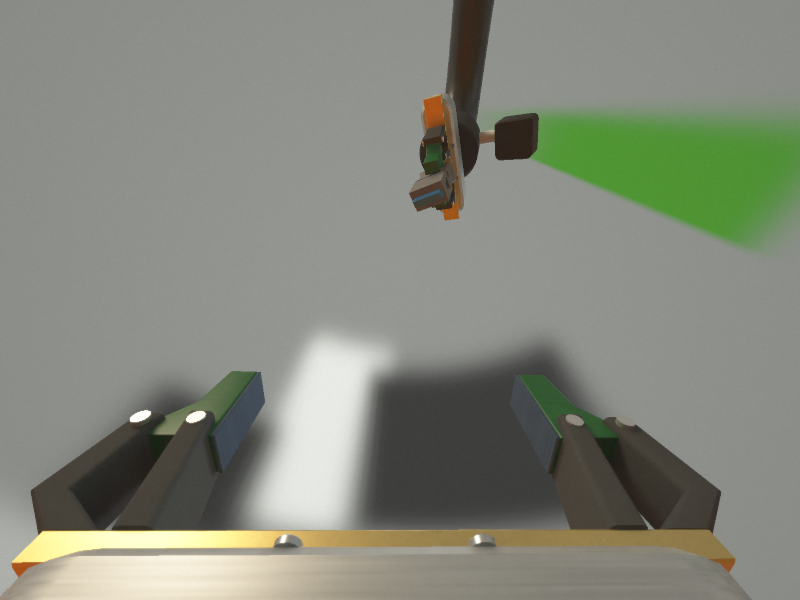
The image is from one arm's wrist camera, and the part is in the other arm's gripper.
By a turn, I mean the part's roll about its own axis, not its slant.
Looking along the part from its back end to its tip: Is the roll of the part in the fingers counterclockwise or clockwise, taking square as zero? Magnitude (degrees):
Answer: Clockwise, 12°
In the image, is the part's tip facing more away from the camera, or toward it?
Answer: Toward
